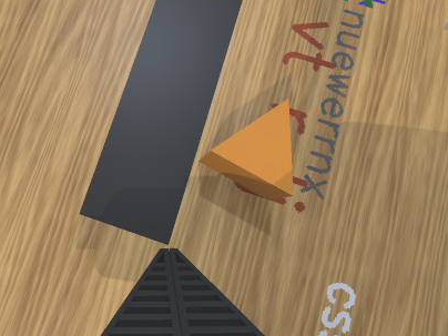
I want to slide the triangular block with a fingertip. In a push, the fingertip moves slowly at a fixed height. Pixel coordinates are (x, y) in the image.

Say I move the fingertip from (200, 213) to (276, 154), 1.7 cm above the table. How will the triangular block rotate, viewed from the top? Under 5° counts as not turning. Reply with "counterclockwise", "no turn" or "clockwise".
counterclockwise
